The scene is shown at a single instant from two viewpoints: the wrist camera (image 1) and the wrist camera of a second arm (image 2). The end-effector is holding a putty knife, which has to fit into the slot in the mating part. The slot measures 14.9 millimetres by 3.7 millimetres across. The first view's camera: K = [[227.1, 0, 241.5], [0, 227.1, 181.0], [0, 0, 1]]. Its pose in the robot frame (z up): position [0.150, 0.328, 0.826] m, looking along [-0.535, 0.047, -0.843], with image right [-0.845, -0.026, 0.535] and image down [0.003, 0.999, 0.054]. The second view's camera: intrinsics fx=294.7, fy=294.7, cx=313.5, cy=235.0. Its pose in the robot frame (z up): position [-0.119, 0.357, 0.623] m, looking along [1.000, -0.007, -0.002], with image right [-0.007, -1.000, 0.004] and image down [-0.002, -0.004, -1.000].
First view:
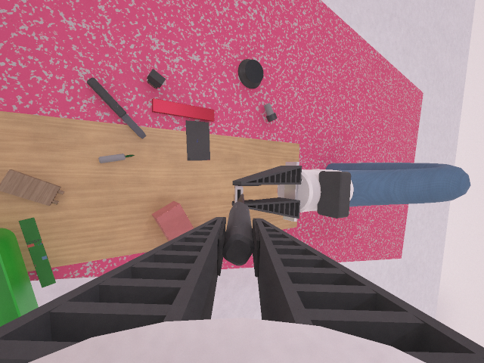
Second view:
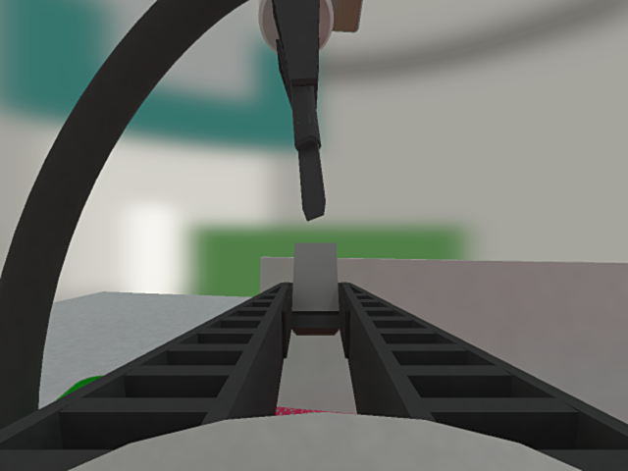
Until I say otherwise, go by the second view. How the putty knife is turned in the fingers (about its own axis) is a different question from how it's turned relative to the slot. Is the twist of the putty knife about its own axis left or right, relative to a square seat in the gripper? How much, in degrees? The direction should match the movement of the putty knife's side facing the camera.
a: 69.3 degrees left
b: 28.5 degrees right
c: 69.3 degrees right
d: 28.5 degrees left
d
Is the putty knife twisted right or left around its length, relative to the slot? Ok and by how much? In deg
28.5 degrees left
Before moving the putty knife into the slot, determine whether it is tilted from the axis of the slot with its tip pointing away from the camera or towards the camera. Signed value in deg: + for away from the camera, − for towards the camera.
-3.1
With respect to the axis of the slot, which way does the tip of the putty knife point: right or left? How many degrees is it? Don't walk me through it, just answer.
4.6 degrees right
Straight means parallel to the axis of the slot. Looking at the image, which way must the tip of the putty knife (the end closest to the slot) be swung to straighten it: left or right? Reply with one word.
left
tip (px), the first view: (239, 198)
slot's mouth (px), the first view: (239, 196)
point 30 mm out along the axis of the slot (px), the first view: (240, 199)
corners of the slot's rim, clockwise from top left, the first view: (237, 189), (241, 189), (240, 203), (237, 203)
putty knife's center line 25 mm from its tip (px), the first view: (239, 203)
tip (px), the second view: (315, 218)
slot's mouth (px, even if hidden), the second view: (315, 246)
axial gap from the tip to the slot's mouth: 16.3 mm
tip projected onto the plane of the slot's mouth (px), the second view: (315, 247)
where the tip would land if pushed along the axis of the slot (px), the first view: (238, 196)
